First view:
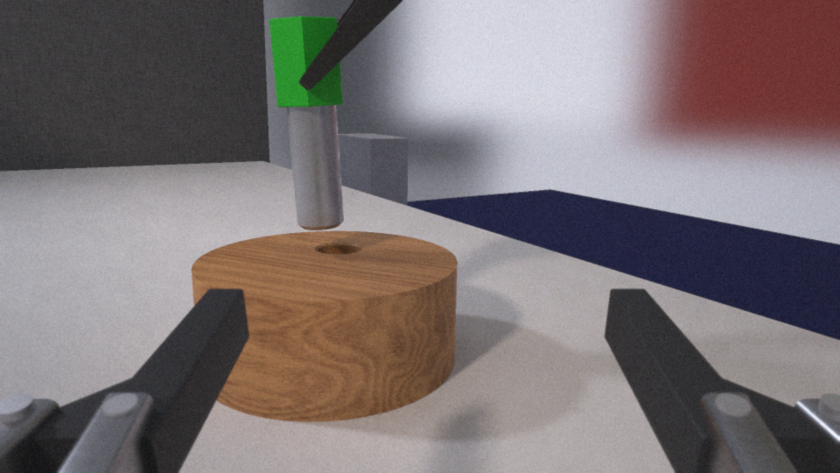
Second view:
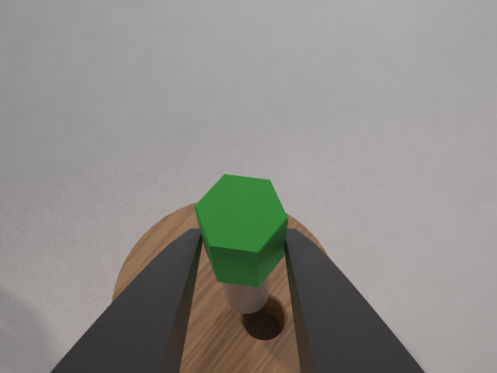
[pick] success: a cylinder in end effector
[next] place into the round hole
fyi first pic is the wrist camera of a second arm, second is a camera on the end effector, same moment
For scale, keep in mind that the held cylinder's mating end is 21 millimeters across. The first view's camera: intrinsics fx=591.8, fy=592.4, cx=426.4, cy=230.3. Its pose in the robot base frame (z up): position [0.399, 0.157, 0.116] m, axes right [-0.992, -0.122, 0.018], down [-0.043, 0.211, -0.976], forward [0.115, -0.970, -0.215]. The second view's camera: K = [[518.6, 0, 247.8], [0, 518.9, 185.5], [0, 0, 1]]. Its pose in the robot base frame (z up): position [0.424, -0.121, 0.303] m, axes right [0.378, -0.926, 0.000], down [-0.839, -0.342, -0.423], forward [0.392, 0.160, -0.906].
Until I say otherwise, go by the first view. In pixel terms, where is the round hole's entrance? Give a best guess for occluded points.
[339, 248]
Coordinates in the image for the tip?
[321, 225]
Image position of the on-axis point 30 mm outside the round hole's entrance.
[338, 185]
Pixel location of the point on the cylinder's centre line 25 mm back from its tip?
[316, 171]
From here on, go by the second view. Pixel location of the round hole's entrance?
[264, 317]
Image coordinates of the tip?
[246, 292]
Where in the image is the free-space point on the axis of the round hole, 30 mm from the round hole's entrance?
[266, 304]
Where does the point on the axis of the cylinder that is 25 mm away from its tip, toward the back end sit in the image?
[245, 275]
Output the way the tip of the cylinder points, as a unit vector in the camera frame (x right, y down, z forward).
[0.02, 0.48, 0.88]
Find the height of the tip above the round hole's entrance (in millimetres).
13.0
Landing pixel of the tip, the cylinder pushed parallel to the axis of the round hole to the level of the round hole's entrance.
[246, 298]
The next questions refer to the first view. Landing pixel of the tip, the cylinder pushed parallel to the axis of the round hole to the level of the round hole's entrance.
[321, 253]
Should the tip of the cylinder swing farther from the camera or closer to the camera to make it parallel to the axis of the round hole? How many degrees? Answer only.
1° closer
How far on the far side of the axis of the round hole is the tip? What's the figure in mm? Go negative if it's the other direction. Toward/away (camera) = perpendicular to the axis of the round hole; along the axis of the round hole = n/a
-9.5
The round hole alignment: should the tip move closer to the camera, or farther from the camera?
Farther
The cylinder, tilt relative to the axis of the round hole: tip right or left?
Right
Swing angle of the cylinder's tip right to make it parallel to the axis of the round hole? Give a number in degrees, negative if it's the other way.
-3
